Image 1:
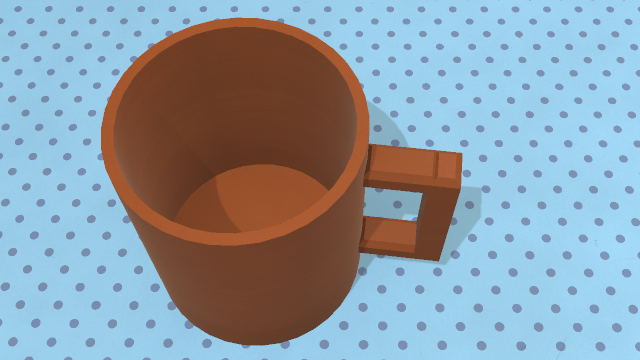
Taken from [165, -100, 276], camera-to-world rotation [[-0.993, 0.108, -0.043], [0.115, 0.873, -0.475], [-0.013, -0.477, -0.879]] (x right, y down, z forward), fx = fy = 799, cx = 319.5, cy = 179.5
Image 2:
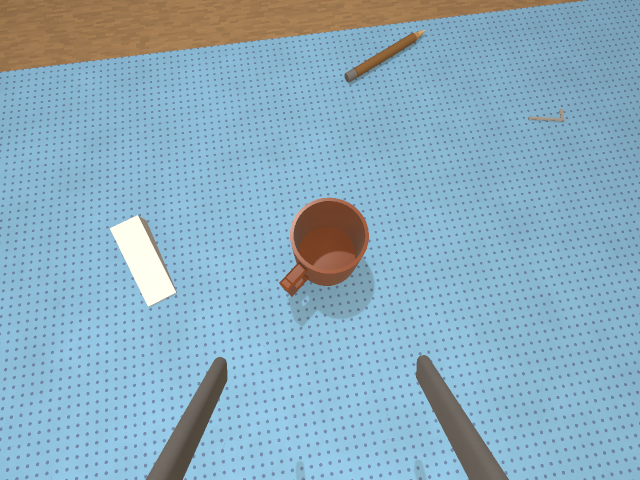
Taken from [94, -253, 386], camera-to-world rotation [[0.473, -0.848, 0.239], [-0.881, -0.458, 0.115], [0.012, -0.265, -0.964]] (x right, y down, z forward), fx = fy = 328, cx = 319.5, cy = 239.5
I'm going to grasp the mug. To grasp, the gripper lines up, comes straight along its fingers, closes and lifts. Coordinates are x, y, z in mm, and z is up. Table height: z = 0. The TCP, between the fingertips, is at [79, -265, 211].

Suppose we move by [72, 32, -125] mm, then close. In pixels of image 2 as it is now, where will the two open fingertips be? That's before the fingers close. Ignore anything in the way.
[275, 263] and [376, 263]

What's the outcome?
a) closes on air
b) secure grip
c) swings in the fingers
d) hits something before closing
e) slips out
e

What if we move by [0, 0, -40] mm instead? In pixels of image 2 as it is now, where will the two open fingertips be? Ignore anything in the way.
[245, 360] and [396, 359]

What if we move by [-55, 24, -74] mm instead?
[182, 414] and [319, 413]
